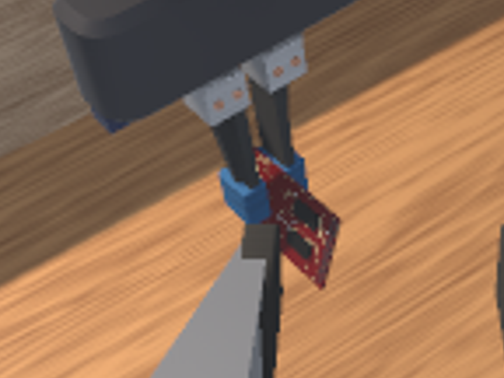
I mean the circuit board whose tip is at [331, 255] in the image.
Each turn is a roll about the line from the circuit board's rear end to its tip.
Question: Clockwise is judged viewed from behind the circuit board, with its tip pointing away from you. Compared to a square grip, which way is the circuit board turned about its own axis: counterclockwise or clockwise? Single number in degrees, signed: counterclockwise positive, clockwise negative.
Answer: 22

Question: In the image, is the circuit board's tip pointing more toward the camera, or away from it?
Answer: toward

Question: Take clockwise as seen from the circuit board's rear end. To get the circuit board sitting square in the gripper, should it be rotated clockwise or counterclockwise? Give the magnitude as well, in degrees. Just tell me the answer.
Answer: clockwise, 22°
